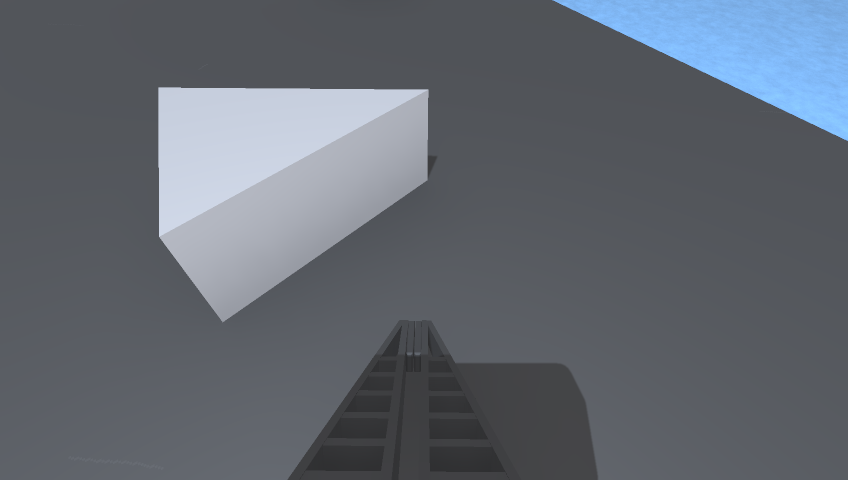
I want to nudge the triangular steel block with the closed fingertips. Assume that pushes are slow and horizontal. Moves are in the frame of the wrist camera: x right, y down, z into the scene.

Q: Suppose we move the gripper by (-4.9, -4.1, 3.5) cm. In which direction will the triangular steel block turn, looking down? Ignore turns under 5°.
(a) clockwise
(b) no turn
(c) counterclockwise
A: b

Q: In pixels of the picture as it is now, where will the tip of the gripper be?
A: (290, 202)
